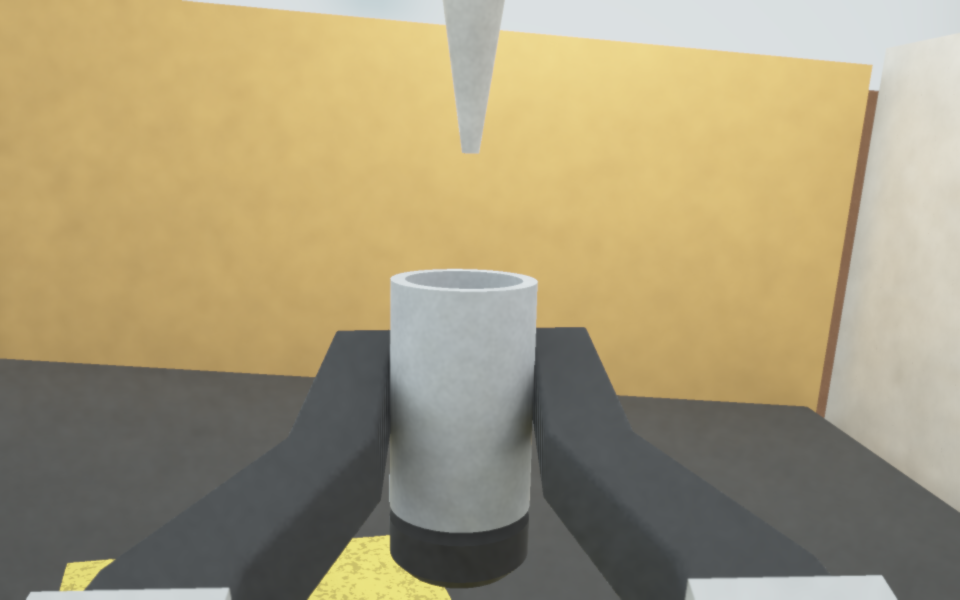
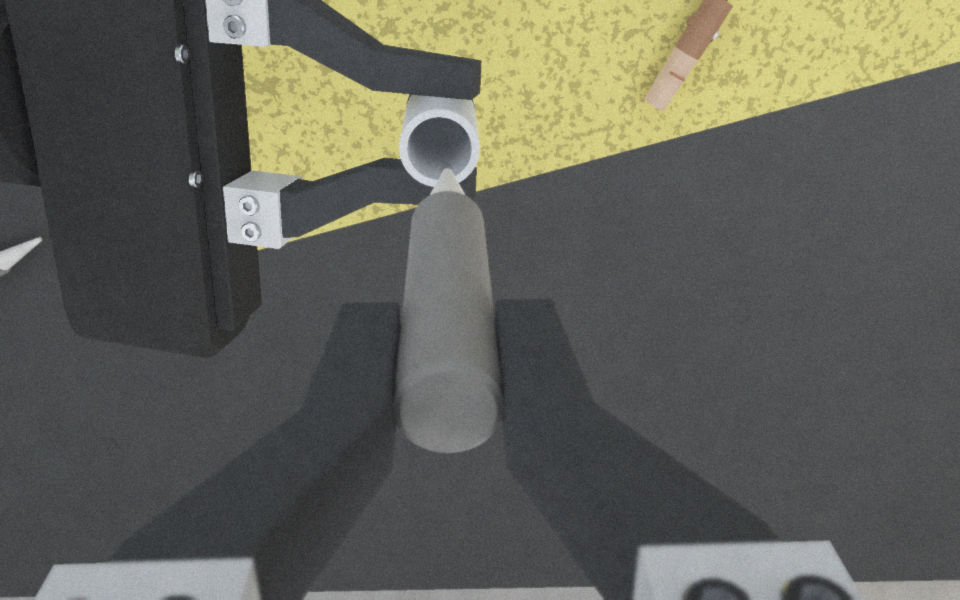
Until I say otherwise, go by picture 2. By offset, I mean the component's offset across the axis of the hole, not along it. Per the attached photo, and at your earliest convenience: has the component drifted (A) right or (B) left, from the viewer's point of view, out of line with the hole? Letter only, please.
A
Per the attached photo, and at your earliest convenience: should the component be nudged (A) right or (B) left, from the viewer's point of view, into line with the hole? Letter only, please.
B
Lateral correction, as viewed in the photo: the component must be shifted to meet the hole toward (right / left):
Left
